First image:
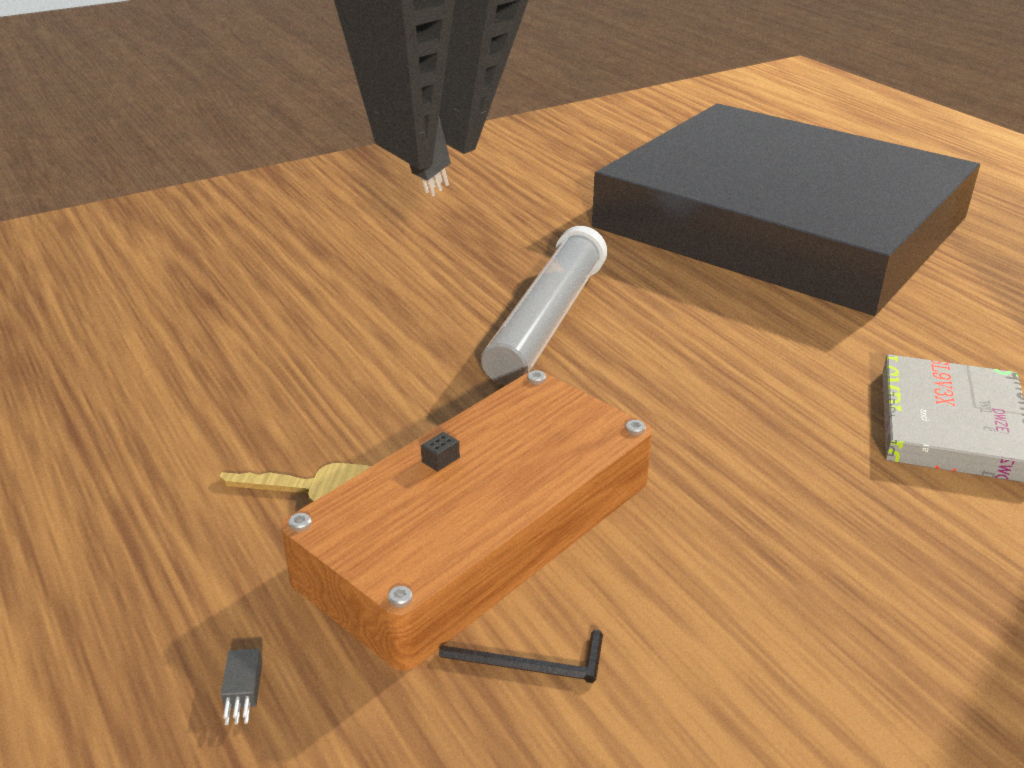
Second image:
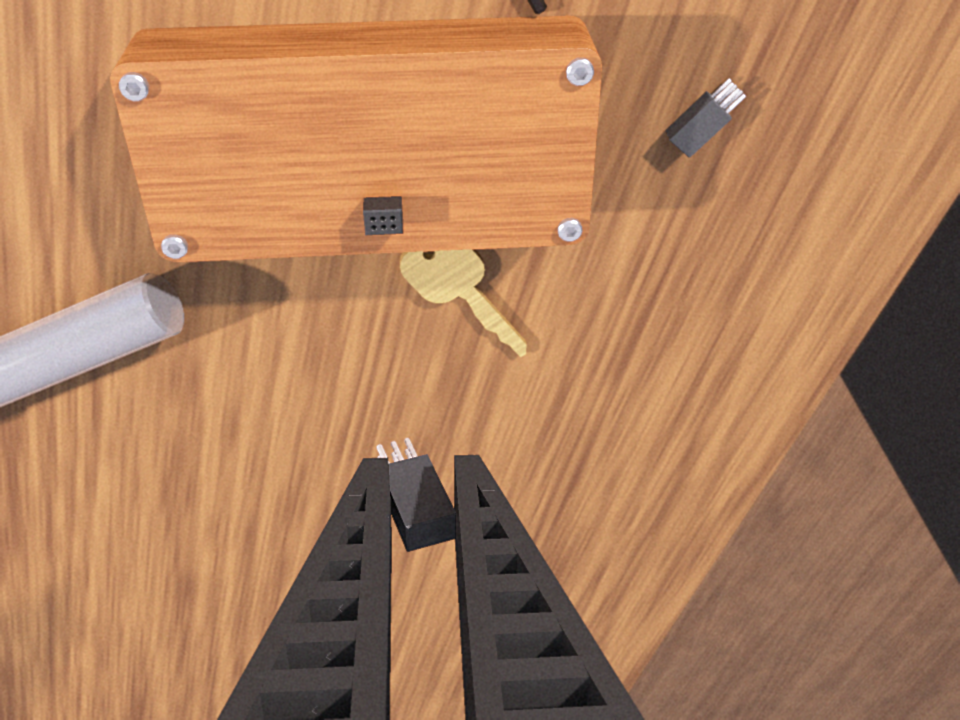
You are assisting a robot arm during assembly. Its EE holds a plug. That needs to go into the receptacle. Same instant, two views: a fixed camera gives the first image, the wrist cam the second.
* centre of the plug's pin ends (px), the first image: (436, 188)
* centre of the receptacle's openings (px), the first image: (440, 442)
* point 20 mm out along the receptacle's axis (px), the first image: (437, 390)
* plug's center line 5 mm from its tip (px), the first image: (432, 173)
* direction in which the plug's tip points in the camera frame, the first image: [0.16, 0.66, 0.74]
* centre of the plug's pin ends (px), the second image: (393, 448)
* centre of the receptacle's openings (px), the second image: (383, 223)
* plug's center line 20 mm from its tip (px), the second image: (428, 526)
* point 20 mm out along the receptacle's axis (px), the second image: (382, 266)
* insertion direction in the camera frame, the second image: [-0.07, -0.63, 0.77]
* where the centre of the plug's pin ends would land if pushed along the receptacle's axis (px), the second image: (394, 199)
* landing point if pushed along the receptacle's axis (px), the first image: (447, 455)

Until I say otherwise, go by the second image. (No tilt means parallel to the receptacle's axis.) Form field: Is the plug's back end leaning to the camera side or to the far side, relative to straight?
The back end leans 4° to the camera side.

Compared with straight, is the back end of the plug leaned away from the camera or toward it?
Toward the camera

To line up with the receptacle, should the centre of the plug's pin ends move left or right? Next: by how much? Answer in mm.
left, 2.7 mm

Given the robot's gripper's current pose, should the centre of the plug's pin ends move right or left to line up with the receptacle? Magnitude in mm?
left, 2.7 mm

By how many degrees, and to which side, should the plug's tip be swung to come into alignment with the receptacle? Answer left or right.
17 degrees, right

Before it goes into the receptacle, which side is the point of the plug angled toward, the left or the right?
It's angled toward the left.

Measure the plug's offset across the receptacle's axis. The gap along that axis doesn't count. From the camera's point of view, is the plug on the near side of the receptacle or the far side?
The near side.

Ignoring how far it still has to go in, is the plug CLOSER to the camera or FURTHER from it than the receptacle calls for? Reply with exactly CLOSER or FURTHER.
CLOSER

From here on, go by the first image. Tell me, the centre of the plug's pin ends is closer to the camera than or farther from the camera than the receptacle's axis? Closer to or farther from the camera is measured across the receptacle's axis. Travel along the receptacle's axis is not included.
closer

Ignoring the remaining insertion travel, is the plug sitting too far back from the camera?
No.

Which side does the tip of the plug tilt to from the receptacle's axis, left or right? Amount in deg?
right, 11 degrees

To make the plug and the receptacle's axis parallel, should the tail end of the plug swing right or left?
right
